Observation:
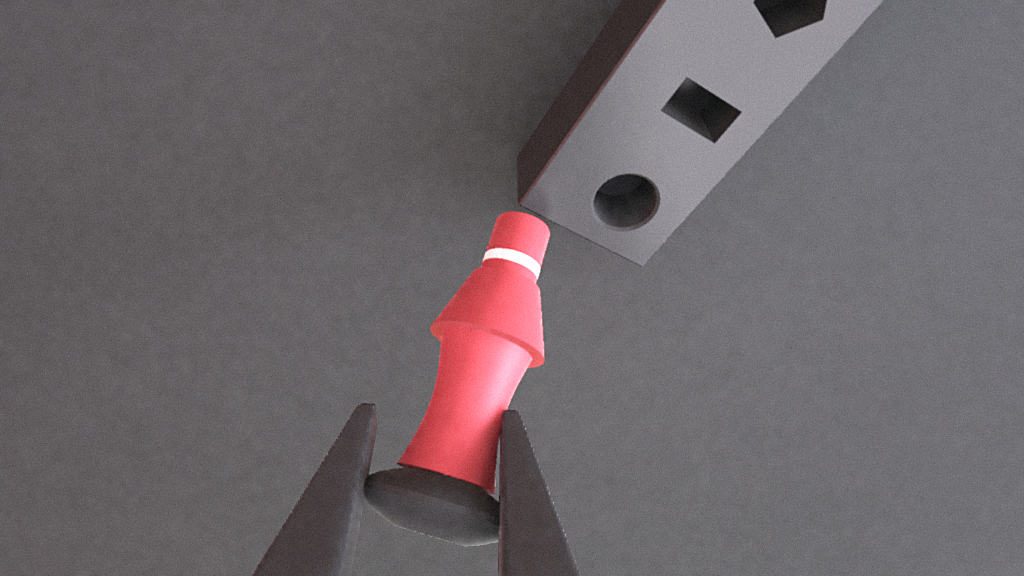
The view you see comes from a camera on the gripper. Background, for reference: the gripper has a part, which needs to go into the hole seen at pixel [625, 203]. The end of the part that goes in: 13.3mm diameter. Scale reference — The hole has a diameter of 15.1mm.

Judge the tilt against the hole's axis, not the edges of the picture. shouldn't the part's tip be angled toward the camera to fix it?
no
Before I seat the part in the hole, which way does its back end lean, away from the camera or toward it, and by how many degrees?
Away from the camera, by 25 degrees.
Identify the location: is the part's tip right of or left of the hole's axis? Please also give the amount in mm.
Left, 24.8 mm
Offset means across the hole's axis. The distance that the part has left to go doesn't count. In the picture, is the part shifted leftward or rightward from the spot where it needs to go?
It's shifted leftward.
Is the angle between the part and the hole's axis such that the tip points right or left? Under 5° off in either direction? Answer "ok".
Right
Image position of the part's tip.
(523, 225)
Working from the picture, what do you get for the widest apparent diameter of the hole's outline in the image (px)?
64 px
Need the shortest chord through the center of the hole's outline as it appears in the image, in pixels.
52 px
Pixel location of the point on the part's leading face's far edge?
(530, 238)
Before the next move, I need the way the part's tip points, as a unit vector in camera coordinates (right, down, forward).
[0.27, -0.89, 0.37]
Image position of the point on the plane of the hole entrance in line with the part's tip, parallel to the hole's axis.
(523, 217)
